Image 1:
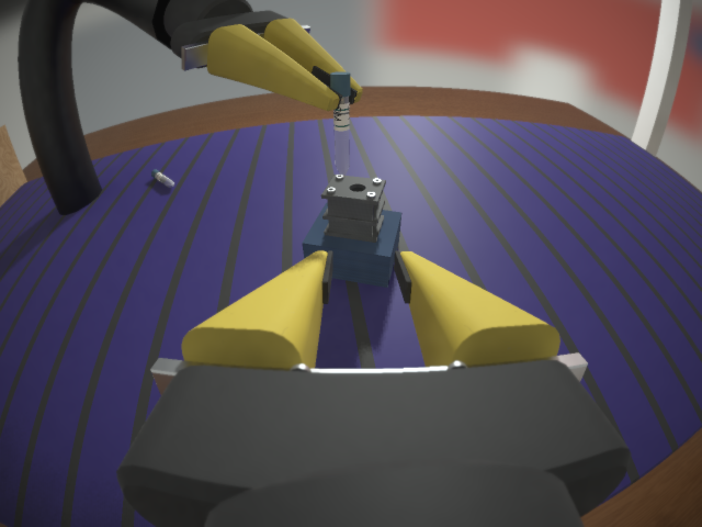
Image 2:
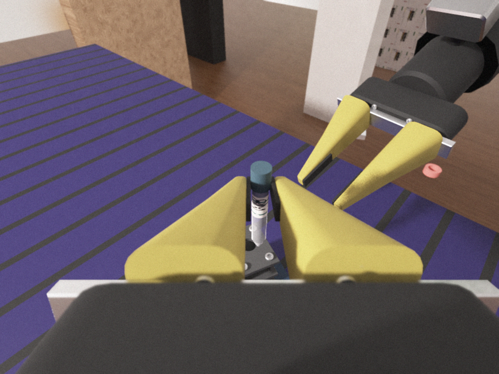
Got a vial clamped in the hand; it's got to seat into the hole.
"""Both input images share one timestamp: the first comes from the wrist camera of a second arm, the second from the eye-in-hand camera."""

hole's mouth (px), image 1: [357, 187]
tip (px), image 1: [343, 176]
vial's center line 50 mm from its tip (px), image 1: [341, 104]
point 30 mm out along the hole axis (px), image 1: [357, 147]
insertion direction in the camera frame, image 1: [0.01, 0.74, 0.67]
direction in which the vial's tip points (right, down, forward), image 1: [0.01, 0.74, 0.67]
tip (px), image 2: [258, 244]
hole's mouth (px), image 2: [248, 244]
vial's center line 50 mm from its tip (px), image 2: [260, 193]
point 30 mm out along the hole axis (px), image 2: [248, 217]
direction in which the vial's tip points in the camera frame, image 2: [0.00, 0.73, 0.69]
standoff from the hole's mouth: 9.1 mm
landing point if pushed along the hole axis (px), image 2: [258, 252]
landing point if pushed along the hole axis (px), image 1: [343, 188]
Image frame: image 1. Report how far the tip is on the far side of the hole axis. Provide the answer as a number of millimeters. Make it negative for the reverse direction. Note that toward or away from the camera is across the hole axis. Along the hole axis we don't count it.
-1.1
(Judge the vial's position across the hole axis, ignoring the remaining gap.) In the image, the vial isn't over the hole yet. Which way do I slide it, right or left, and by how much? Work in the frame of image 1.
Right, 9.7 mm
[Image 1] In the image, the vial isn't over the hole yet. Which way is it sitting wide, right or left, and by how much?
Left, 9.7 mm
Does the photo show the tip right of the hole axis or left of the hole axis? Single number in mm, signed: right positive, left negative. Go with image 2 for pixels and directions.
+7.2
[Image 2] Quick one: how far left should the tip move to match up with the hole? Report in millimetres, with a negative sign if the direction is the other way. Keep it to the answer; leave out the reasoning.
+7.2
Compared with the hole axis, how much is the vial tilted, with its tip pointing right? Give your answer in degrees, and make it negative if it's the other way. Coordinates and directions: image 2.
0
